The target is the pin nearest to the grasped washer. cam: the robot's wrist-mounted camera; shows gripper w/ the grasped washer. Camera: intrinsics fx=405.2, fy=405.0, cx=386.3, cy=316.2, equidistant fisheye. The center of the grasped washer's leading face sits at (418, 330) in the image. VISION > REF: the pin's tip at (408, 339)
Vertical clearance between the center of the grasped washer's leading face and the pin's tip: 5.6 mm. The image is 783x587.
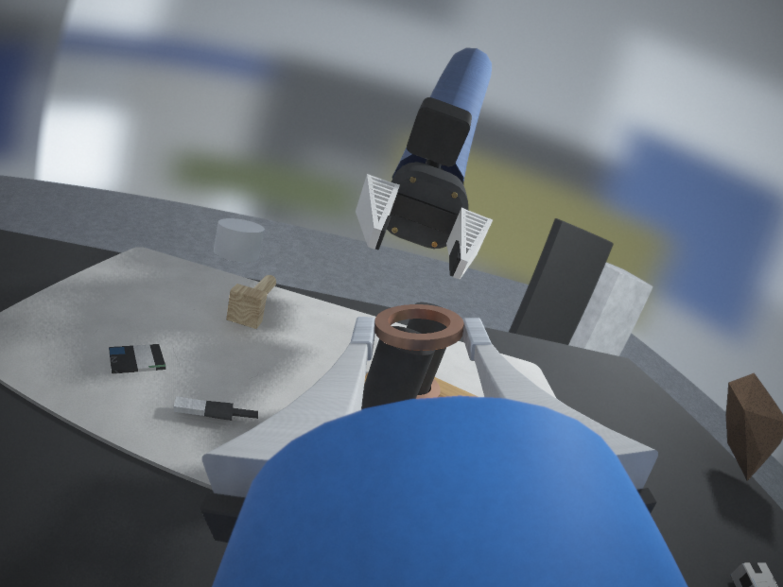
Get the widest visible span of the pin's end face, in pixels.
57 px

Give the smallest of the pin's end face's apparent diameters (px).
23 px

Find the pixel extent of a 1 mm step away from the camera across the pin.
0.9

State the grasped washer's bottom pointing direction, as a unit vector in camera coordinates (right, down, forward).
[0.00, 0.92, 0.39]

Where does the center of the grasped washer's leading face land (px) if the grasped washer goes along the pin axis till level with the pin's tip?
(414, 341)

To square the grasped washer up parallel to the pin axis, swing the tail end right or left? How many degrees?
right, 16°

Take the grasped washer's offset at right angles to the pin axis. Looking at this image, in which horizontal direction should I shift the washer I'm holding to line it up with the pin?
To the left.
